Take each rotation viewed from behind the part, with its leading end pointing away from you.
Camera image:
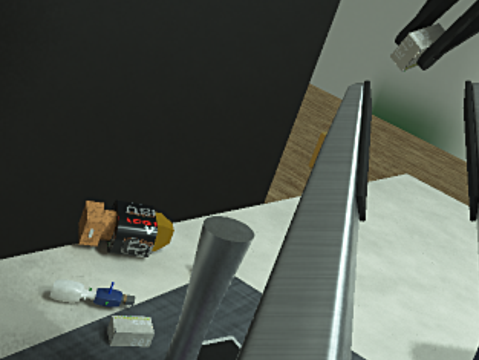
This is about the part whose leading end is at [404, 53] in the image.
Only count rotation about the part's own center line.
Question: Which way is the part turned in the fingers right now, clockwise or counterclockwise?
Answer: Counterclockwise
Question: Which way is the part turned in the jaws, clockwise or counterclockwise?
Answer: Counterclockwise
